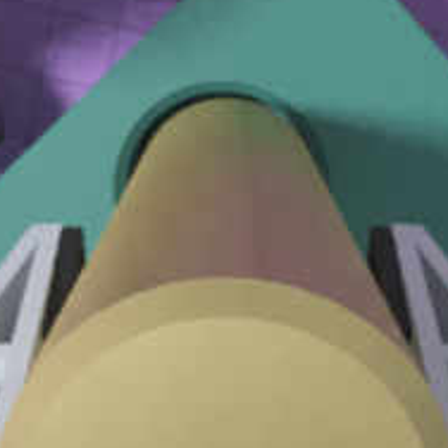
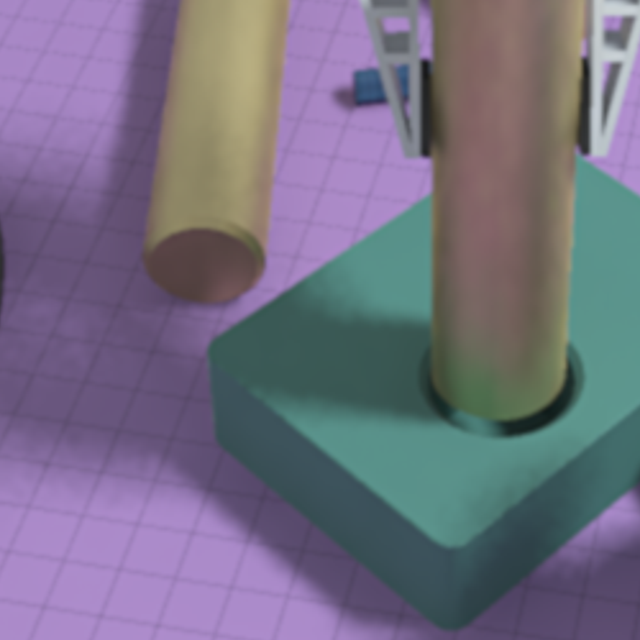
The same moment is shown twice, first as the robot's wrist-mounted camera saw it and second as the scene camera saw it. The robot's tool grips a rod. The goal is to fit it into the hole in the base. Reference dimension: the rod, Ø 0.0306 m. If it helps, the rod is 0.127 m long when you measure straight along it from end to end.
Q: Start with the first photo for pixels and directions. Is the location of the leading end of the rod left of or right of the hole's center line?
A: Right
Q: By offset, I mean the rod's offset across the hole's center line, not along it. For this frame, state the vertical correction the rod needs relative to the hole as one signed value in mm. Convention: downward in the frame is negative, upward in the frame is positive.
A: -1.1 mm
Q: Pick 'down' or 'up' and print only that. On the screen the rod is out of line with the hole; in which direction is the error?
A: up
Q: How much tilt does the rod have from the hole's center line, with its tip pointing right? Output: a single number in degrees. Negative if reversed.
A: 0
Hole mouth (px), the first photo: (222, 191)
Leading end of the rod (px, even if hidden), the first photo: (227, 186)
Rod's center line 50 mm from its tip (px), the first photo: (226, 249)
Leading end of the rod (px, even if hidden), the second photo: (498, 374)
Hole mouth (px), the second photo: (501, 374)
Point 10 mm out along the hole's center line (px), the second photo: (502, 345)
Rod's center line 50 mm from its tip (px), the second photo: (502, 218)
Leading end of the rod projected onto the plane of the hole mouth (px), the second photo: (498, 378)
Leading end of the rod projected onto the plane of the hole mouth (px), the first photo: (227, 184)
